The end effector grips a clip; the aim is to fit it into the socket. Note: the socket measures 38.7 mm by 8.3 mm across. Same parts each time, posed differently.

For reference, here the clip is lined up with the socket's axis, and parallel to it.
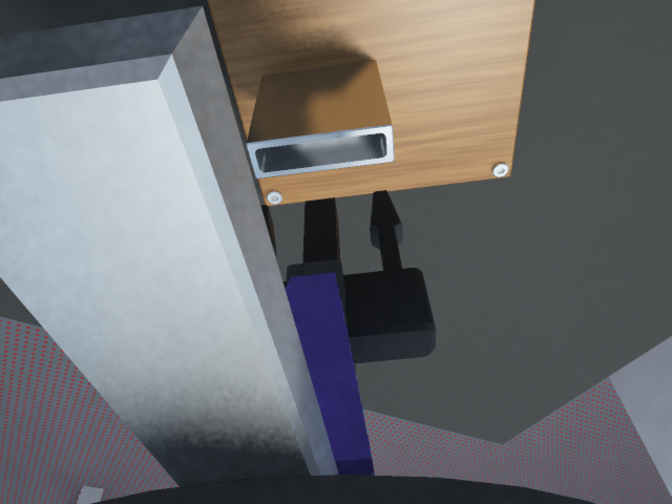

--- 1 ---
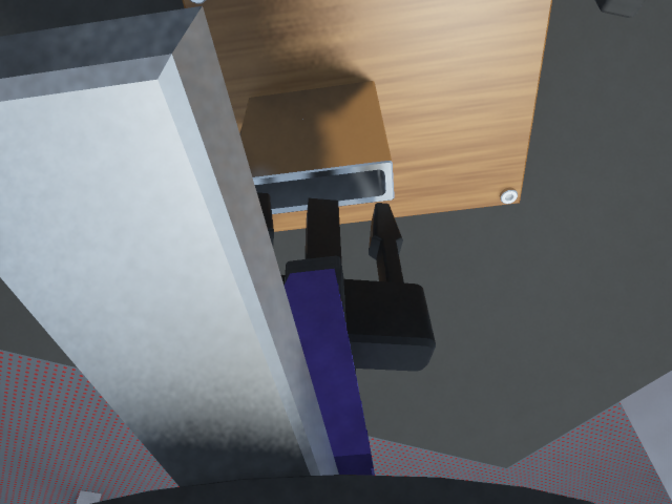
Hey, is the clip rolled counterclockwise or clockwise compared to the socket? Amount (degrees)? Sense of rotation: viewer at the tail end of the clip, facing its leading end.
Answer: clockwise, 14°

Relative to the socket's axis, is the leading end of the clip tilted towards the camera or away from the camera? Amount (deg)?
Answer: 0°

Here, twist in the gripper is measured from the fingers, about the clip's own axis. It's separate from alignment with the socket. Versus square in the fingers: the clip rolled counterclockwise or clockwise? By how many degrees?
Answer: clockwise, 14°

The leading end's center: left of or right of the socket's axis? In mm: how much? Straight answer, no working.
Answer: right, 2.5 mm

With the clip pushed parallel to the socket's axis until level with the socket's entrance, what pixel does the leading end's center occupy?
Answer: (321, 192)

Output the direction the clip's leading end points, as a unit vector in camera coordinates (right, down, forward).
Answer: [-0.03, -0.67, 0.74]

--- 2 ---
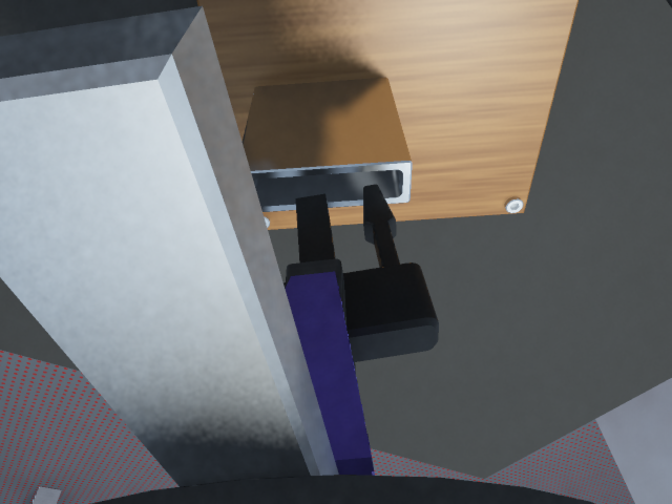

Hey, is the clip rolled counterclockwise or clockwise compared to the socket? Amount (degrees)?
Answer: counterclockwise, 4°

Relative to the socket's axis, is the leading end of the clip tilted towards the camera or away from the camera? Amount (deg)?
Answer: towards, 2°

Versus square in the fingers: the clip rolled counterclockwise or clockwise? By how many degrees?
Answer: 0°

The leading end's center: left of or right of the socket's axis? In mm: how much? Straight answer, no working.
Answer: left, 3.0 mm

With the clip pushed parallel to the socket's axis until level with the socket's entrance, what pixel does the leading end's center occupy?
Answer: (312, 202)

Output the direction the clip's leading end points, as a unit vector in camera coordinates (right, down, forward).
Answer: [-0.10, -0.69, 0.72]

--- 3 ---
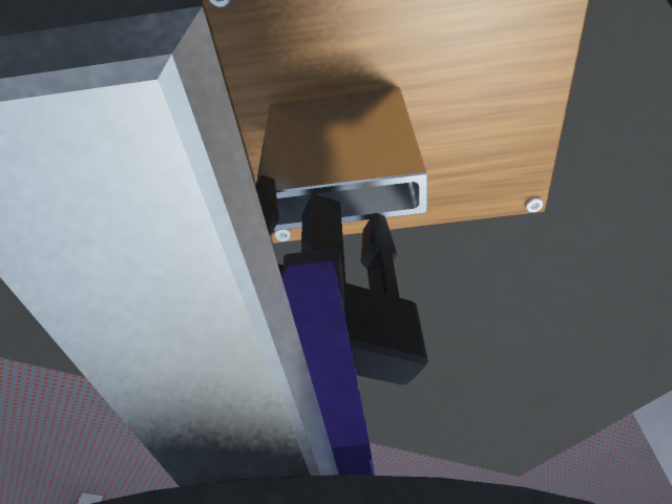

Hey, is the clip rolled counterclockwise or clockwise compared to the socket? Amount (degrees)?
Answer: clockwise, 31°

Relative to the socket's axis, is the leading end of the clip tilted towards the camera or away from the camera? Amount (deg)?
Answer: towards, 1°

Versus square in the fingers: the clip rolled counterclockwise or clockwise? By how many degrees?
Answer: clockwise, 31°

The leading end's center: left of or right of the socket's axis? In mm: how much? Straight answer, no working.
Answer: left, 5.4 mm

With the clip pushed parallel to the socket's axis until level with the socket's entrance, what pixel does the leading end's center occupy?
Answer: (321, 205)

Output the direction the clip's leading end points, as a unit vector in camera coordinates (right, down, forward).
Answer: [-0.03, -0.69, 0.73]

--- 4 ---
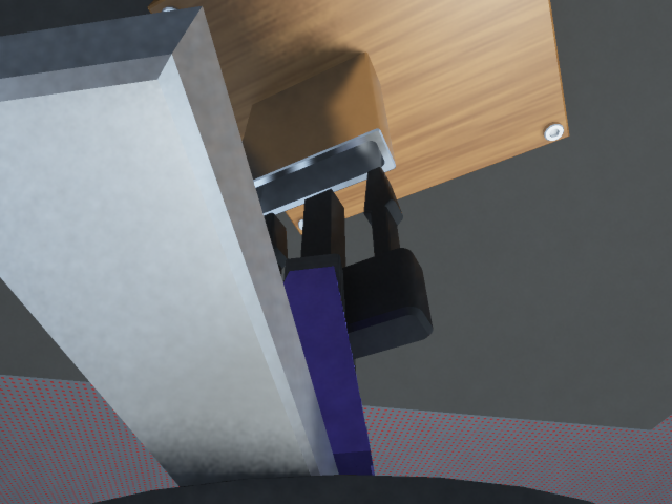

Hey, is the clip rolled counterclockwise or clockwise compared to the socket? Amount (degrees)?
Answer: counterclockwise, 3°

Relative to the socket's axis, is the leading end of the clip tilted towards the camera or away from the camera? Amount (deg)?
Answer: towards, 3°

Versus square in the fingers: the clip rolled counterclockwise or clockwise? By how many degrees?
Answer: counterclockwise, 20°

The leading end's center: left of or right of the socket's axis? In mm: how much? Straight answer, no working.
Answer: right, 3.7 mm

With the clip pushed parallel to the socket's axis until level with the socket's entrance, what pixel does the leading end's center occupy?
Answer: (324, 185)

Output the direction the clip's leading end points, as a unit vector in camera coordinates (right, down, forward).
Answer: [0.00, -0.71, 0.70]

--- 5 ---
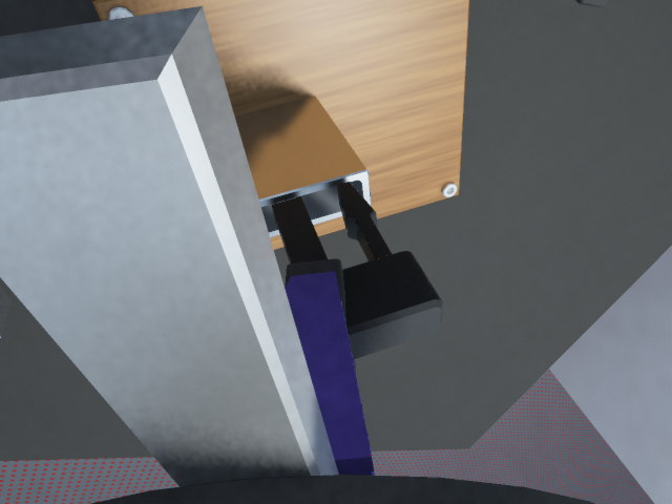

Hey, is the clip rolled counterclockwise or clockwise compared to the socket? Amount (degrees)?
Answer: 0°

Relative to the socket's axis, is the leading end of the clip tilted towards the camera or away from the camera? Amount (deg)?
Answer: towards, 3°

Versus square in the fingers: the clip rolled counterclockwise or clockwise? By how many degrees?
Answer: 0°

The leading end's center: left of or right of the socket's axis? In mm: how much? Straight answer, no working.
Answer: left, 0.6 mm

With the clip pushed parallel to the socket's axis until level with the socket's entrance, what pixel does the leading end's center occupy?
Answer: (286, 206)

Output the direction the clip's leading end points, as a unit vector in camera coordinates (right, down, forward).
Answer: [-0.29, -0.65, 0.70]

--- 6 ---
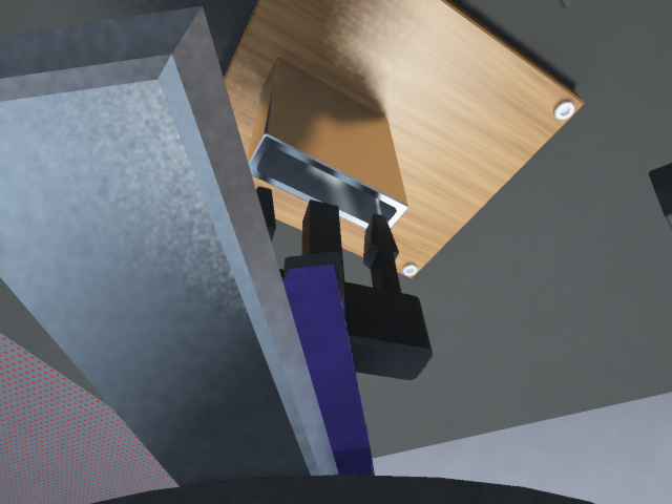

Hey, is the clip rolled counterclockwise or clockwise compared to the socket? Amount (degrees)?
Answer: counterclockwise, 14°

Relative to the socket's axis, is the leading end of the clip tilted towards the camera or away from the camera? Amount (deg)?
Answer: away, 1°

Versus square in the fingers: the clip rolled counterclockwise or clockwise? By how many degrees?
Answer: clockwise, 25°

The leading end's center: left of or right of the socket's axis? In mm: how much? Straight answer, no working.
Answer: left, 2.5 mm

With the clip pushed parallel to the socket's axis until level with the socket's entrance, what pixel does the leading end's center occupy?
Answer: (320, 199)

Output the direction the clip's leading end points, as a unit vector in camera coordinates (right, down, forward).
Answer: [-0.04, -0.65, 0.76]

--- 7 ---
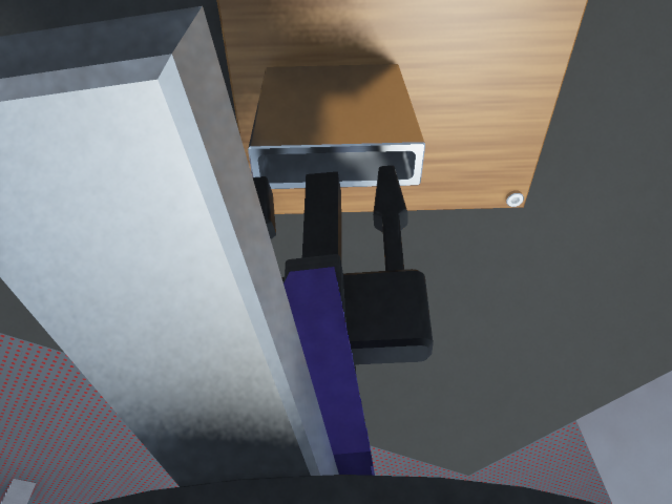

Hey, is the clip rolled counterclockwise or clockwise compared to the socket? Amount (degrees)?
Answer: counterclockwise, 7°

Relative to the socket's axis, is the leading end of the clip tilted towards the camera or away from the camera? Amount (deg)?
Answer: towards, 14°

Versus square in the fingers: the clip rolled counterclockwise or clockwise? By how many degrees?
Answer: 0°

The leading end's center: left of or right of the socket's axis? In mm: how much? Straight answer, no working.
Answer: left, 3.3 mm

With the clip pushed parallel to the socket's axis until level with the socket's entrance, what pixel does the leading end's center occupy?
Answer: (323, 167)

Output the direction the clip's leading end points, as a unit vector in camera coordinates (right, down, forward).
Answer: [0.00, -0.83, 0.55]
